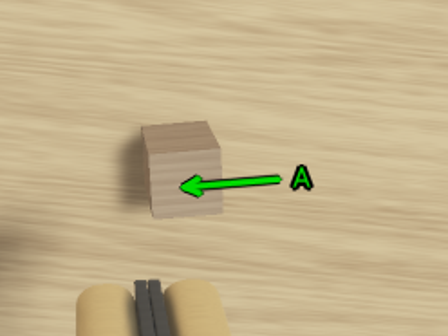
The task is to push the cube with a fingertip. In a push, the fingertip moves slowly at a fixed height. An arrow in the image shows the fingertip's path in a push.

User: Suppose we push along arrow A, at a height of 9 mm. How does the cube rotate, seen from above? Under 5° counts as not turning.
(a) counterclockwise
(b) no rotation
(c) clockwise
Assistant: c
